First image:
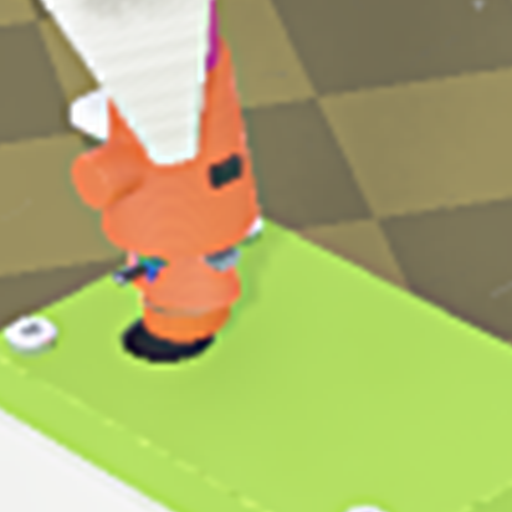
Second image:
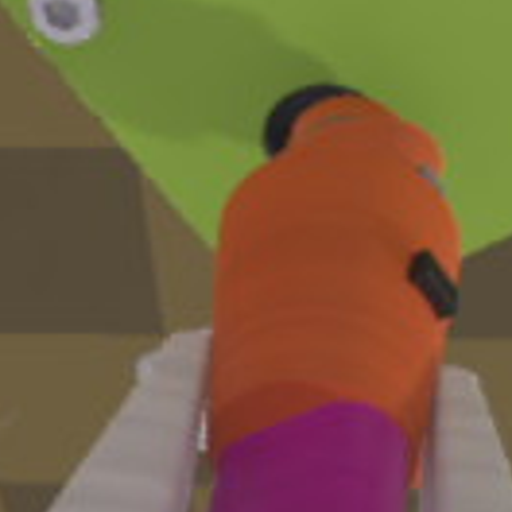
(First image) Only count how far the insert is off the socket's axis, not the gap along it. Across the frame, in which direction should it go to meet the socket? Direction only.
left
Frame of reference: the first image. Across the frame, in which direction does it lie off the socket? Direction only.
right
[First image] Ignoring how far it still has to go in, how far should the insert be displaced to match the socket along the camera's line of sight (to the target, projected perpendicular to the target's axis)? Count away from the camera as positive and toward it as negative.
+2 mm
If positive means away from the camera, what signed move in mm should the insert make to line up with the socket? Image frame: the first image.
+2 mm
